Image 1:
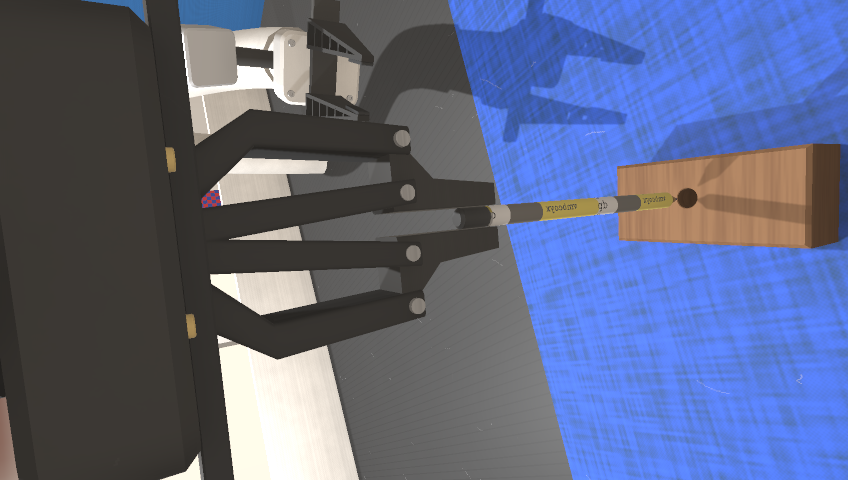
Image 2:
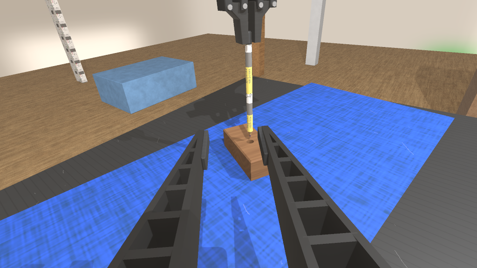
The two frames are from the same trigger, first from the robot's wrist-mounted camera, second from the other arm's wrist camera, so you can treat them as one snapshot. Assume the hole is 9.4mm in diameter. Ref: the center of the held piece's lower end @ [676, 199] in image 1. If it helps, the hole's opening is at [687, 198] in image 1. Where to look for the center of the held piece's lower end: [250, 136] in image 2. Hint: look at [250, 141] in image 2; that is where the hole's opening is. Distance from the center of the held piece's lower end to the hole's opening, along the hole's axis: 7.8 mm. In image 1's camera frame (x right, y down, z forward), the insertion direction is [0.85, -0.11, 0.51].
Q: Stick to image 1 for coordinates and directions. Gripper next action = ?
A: It's lined up and straight, so push it straight in.
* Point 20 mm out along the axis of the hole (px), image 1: [661, 200]
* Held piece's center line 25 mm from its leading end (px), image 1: [643, 202]
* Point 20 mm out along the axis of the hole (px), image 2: [249, 127]
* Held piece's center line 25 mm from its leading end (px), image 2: [249, 118]
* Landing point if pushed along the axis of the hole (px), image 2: [250, 141]
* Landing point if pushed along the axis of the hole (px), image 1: [685, 198]
